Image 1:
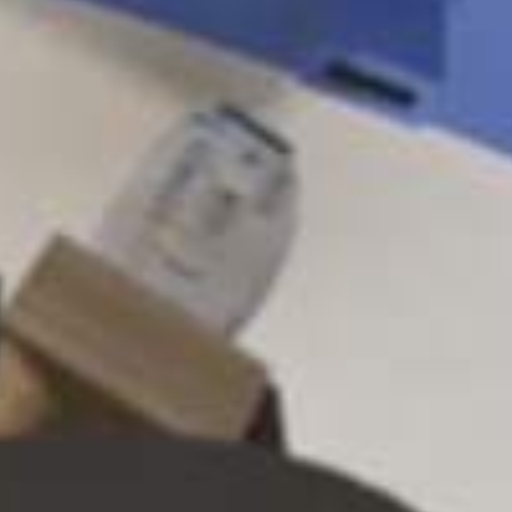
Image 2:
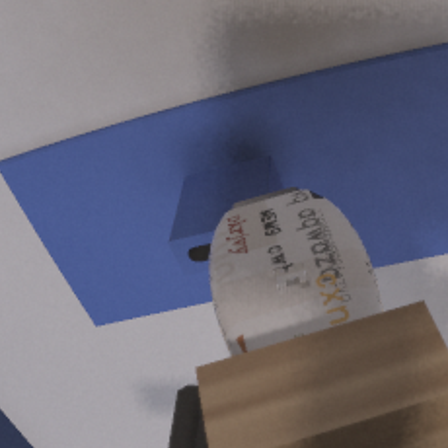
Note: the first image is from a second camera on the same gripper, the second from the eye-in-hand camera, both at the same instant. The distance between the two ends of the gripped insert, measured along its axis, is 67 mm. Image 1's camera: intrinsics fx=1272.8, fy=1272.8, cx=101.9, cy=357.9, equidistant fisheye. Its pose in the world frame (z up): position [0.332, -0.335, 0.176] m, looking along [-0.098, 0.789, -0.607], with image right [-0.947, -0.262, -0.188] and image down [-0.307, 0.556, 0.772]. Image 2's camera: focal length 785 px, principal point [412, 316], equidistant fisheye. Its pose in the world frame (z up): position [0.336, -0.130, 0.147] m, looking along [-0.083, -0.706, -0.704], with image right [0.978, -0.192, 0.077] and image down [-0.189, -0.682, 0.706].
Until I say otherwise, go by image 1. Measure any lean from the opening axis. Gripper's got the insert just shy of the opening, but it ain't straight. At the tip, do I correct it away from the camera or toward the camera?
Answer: Toward
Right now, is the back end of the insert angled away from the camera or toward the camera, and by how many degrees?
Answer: Toward the camera, 4 degrees
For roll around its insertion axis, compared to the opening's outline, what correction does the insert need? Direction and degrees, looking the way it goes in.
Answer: Counterclockwise 6°
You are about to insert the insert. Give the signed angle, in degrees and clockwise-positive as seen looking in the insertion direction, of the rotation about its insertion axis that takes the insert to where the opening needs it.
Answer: -6°
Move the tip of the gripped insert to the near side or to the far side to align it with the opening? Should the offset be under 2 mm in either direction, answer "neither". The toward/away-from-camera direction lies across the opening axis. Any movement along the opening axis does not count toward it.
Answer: Near side
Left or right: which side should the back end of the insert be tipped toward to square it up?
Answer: Right
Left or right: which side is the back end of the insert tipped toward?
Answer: Left
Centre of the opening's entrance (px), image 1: [371, 85]
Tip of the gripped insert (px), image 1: [256, 128]
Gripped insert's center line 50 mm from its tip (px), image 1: [127, 350]
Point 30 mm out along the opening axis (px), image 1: [361, 226]
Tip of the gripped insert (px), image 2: [265, 200]
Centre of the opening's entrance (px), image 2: [222, 248]
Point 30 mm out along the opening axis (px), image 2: [206, 359]
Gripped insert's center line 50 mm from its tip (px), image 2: [326, 395]
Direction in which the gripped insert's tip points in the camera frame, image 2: [-0.31, -0.65, 0.70]
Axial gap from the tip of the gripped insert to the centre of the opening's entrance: 4.3 mm
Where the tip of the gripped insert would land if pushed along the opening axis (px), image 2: [267, 186]
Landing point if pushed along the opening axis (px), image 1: [259, 111]
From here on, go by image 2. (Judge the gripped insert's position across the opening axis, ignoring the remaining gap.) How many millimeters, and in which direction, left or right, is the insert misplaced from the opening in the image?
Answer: 6.9 mm, right
